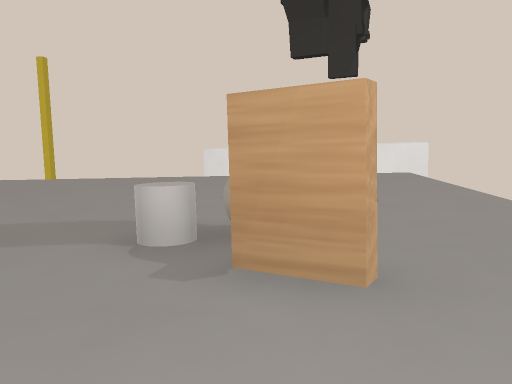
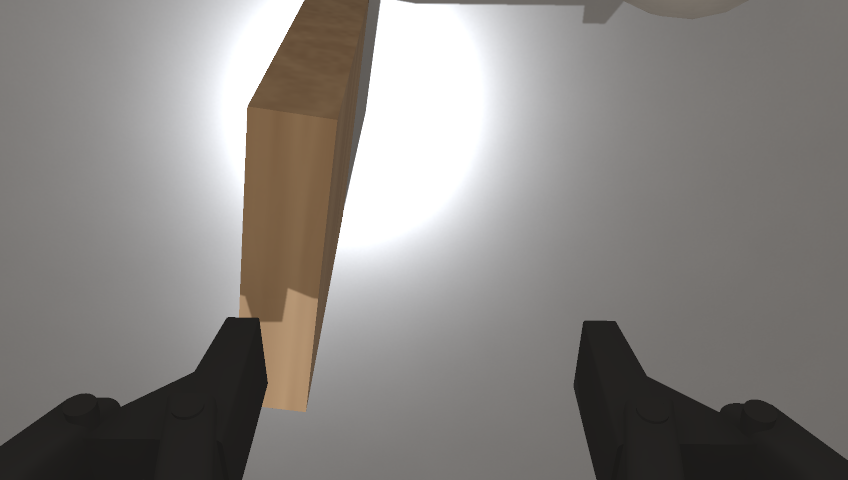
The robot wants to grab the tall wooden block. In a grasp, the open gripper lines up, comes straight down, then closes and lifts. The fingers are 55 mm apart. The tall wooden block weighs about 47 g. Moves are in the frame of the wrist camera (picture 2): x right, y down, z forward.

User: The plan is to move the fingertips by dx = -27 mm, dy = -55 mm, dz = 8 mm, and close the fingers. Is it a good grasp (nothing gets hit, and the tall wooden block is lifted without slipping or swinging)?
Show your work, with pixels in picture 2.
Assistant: Open fingertips: (128, 47) and (424, 50)
Their height above the table: 58 mm
Way in: clear.
The fingers overlap it by 24 mm from their tips.
Width at the pads: 15 mm
Once gripped, the pads press on it head-on.
Weight: about 47 g
Center of mass: (309, 176), 32 mm horizontally from the middle of where it's gripped
The pads can hold that.
Answer: Yes.
